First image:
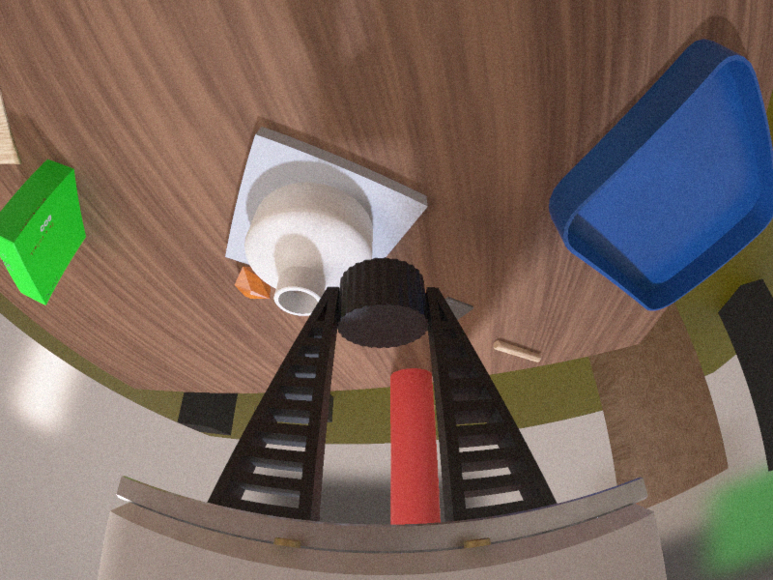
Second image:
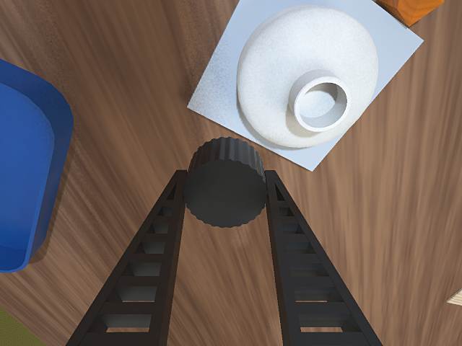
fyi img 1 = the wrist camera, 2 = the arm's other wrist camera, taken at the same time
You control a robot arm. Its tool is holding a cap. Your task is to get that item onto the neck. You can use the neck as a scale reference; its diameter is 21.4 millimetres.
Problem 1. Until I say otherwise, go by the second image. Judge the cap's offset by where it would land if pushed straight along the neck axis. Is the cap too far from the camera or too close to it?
Too far from the camera, by 9.2 mm.
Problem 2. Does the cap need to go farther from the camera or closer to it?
Closer to the camera, by 9.2 mm.
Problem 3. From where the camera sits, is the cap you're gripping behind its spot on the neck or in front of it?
Behind
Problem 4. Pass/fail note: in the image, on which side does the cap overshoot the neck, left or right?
Left
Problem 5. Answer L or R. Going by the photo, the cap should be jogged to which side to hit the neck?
R
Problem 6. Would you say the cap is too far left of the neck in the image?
Yes
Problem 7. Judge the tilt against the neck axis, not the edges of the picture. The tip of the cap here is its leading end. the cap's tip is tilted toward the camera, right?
no
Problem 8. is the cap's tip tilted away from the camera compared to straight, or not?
yes
